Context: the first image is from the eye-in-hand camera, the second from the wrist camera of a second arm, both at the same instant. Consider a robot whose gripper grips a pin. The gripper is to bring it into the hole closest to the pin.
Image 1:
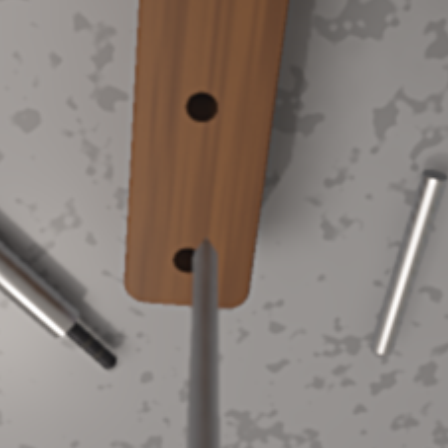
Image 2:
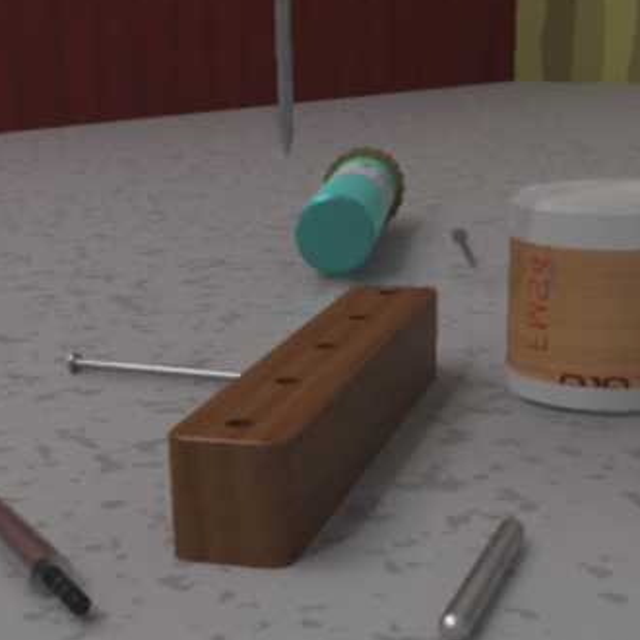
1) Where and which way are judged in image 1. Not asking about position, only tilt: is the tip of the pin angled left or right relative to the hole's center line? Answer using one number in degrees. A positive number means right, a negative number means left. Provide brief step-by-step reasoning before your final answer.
Tip at (206, 238)
30 mm back along its center line: (203, 417)
If it were straight, that would be at (202, 417)
The difference has a component of 0.6 px right
At about 12.15 px/mm, that's 0.6 / 12.15 = 0.0 mm
Its back end leans asin(0.0 / 30) = 0° that way
=> 0

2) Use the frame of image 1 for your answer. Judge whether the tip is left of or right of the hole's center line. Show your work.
Tip at (206, 238), hole at (201, 107)
Gap along the axis ≈ 42.2 mm
Pushed straight in, it lands at (208, 107)
Its miss has a component of 6.6 px right
Scale that way ≈ 6.37 px/mm
Offset = 6.6 / 6.37 = 1.0 mm
=> right
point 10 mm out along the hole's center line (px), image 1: (201, 131)
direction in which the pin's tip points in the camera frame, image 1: [-0.01, -0.47, 0.88]
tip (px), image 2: (286, 156)
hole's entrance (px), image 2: (287, 380)
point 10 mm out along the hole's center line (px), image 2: (285, 329)
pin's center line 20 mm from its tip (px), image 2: (283, 41)
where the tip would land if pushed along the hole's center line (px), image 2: (292, 381)
